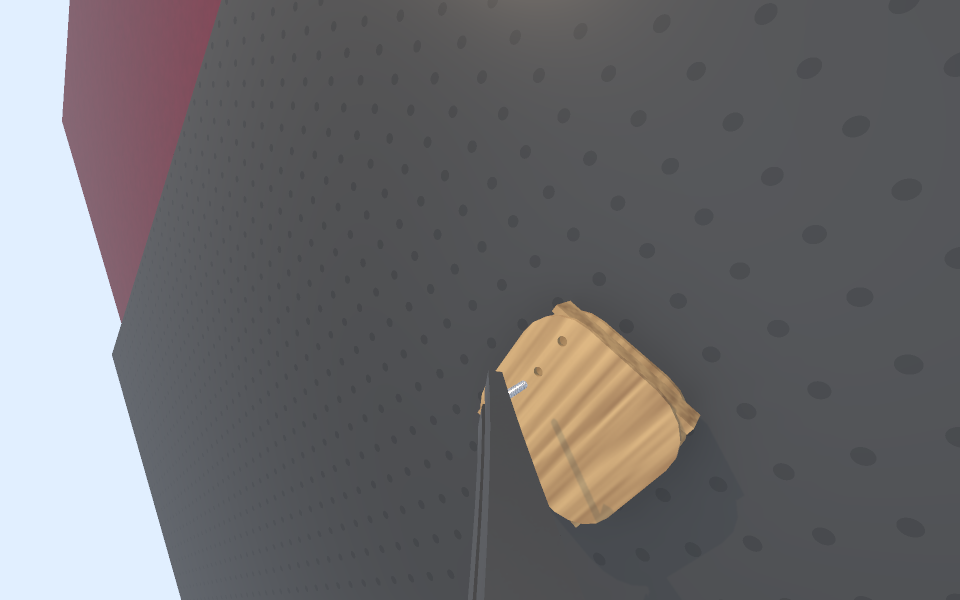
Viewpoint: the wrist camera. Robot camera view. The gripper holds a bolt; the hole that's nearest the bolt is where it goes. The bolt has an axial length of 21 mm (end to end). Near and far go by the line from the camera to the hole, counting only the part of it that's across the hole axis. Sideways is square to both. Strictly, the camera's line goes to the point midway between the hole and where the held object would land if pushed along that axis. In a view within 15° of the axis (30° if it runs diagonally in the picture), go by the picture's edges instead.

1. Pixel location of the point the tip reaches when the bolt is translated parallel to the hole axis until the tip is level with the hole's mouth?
[535, 377]

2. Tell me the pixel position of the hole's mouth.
[538, 371]

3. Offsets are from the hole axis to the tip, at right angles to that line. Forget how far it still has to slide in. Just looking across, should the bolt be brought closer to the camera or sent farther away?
closer

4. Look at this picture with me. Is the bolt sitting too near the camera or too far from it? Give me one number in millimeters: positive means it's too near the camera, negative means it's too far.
-2.2 mm

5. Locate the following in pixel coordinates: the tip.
[523, 384]

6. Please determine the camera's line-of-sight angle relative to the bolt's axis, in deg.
31

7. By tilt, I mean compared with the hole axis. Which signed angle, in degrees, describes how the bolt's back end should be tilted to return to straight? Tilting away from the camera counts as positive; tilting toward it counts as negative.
+6°

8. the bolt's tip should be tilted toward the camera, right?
yes

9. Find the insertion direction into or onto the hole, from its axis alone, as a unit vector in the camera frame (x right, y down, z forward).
[0.60, -0.12, 0.79]

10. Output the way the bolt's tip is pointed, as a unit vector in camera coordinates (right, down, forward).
[0.52, -0.08, 0.85]

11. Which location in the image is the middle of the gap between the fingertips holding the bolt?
[489, 396]
